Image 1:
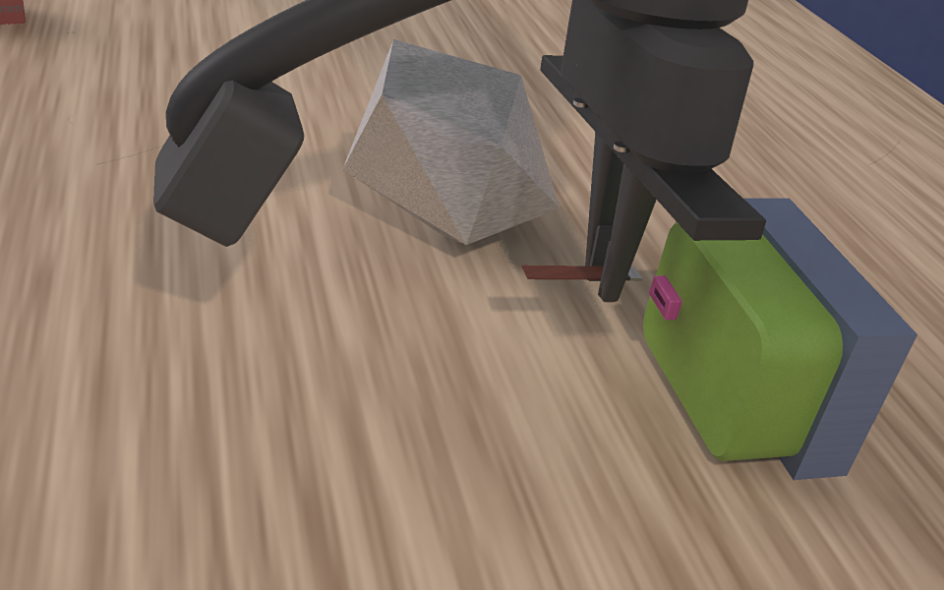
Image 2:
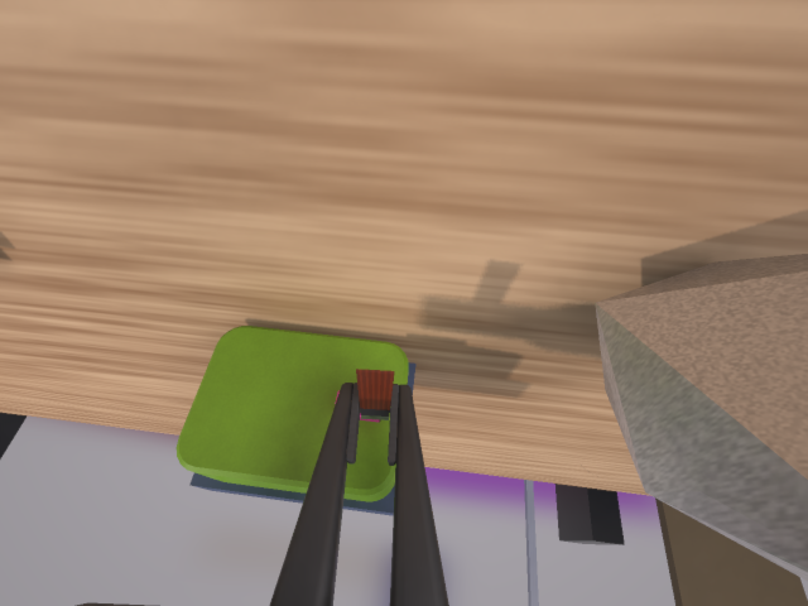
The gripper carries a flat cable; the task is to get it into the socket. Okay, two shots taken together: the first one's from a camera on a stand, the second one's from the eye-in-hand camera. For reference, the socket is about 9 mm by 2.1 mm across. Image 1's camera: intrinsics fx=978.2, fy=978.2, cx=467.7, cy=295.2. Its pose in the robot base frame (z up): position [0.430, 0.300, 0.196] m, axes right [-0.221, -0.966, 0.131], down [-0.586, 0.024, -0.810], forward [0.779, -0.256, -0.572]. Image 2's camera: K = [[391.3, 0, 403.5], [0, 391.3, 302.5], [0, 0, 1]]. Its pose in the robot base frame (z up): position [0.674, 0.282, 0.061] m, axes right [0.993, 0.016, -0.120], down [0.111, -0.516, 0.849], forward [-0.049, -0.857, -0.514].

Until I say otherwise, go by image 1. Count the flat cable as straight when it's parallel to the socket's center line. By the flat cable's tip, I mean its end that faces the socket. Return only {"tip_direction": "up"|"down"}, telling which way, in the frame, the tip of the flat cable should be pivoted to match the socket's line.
{"tip_direction": "up"}
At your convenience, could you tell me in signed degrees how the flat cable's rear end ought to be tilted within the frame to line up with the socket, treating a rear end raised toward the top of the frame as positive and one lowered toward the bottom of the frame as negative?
-2°
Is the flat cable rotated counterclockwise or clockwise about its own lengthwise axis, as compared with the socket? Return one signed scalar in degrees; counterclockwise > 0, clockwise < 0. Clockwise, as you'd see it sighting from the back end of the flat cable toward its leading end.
5
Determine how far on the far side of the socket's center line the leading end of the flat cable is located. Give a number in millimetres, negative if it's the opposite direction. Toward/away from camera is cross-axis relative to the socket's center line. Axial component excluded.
2
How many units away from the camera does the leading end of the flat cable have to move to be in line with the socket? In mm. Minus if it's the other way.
-2
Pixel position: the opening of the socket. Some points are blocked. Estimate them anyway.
[658, 297]
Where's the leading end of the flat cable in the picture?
[638, 273]
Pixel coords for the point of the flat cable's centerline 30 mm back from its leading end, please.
[547, 272]
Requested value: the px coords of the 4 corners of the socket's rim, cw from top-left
[654, 286], [665, 303], [663, 308], [652, 292]
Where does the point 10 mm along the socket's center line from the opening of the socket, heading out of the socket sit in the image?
[629, 298]
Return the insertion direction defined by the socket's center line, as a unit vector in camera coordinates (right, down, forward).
[0.97, -0.02, 0.26]
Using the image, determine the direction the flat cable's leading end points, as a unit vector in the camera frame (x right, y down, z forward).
[0.98, 0.01, 0.22]
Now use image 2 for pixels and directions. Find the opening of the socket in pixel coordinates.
[358, 404]
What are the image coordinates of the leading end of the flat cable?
[375, 417]
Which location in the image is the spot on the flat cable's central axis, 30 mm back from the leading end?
[375, 383]
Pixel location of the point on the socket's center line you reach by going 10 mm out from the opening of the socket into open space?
[355, 393]
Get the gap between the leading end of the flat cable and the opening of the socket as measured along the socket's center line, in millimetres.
6 mm
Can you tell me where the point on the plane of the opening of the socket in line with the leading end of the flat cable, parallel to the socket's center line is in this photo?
[376, 423]
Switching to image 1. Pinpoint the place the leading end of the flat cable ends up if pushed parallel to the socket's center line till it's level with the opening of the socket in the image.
[655, 273]
